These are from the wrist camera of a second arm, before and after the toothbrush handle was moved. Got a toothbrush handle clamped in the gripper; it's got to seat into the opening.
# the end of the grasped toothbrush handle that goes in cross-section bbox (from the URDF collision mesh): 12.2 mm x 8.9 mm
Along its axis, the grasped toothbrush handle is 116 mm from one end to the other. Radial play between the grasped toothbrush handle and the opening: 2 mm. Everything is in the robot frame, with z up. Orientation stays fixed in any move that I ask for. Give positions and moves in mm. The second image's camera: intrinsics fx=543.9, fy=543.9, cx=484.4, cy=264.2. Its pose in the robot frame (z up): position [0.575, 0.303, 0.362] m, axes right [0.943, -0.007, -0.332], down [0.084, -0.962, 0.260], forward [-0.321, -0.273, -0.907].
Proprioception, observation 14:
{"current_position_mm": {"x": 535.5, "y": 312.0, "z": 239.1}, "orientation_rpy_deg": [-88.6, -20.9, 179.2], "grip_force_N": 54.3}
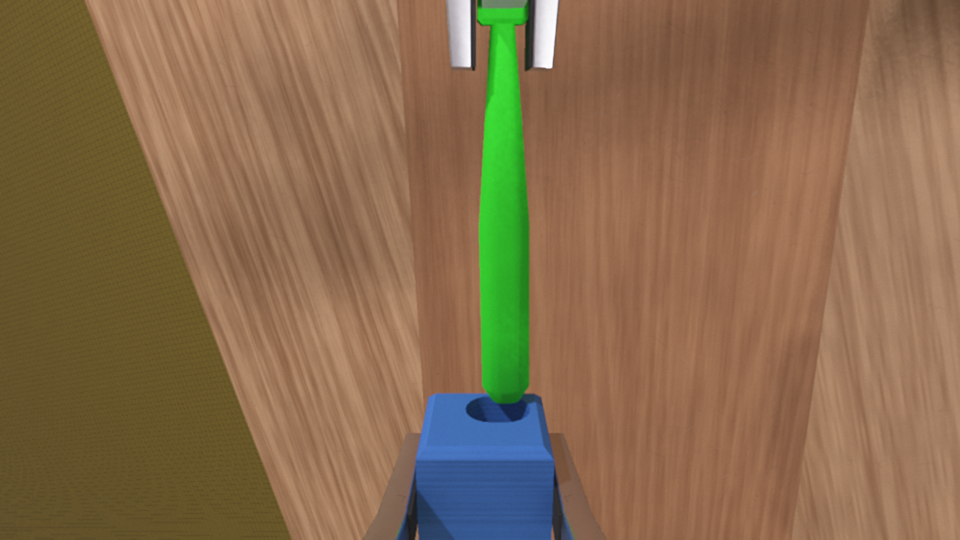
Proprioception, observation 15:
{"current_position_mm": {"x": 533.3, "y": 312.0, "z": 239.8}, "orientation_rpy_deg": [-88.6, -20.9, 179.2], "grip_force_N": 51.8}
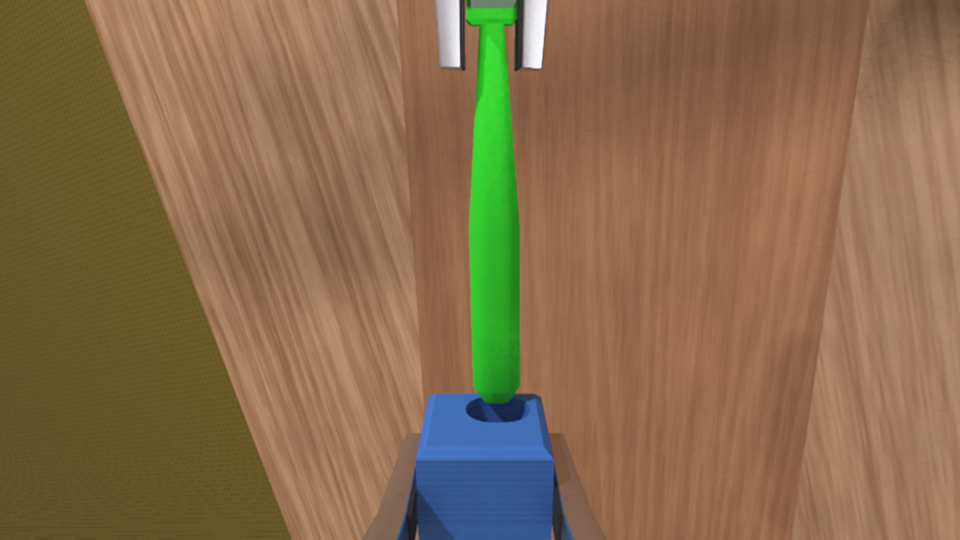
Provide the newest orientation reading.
[-88.6, -20.9, 179.2]
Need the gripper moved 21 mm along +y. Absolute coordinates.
{"x": 533.3, "y": 333.0, "z": 239.8}
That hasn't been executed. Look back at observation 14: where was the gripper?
{"x": 535.5, "y": 312.0, "z": 239.1}
